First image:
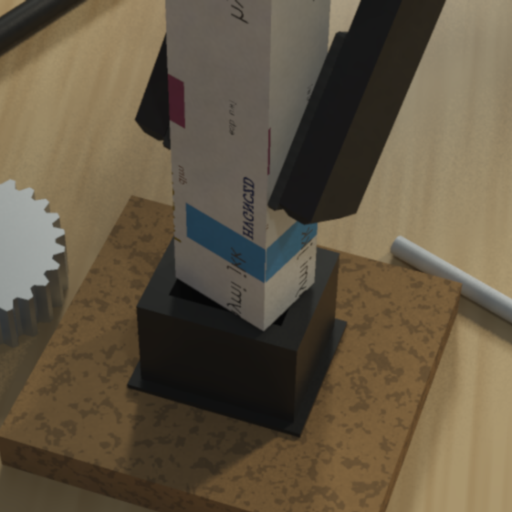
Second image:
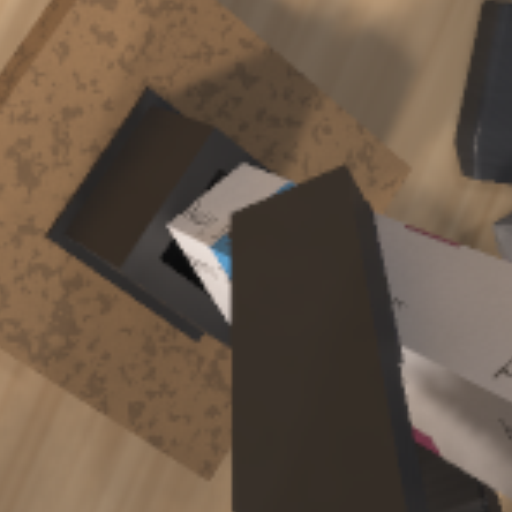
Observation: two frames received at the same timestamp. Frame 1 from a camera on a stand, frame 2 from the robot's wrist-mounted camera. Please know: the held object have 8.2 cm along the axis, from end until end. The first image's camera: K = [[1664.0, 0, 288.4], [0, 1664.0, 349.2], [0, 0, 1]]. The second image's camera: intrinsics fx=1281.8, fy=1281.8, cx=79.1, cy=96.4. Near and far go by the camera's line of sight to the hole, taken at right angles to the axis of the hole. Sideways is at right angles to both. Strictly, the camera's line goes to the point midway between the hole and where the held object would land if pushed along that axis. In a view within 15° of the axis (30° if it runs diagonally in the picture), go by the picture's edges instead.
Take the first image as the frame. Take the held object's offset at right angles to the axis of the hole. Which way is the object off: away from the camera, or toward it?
toward
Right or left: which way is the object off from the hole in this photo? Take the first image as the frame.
It's off to the right.
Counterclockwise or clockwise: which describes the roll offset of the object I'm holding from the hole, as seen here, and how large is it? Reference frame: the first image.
Clockwise, 19°.
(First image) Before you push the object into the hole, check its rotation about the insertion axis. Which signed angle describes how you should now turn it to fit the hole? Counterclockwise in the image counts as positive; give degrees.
+19°
